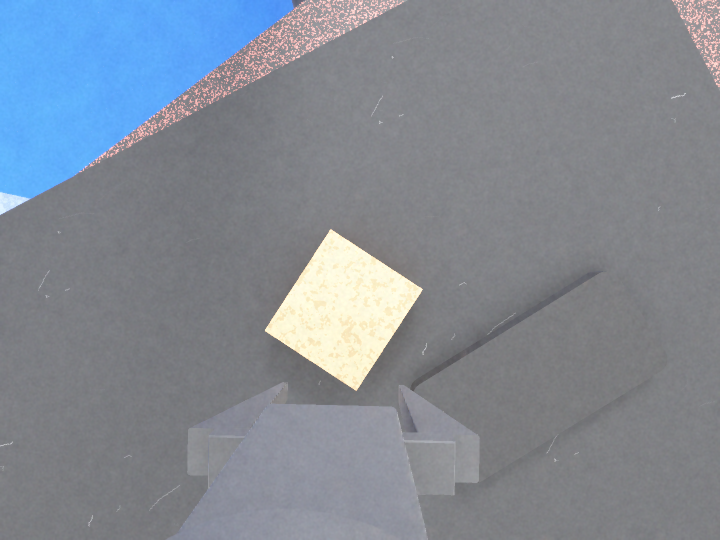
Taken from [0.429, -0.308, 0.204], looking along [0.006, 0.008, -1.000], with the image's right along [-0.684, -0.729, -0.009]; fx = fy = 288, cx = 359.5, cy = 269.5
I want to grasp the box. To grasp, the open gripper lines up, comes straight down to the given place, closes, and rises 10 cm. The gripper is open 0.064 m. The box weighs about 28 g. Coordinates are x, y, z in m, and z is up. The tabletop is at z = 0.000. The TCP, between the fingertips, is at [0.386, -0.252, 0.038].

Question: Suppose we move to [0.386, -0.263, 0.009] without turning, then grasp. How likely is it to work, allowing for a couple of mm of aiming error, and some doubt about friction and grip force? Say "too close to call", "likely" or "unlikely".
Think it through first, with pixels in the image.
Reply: Open fingertips: [310, 360] and [404, 363]
Their height above the table: 0.009 m
Way in: a finger hits the box at [307, 358].
Answer: unlikely
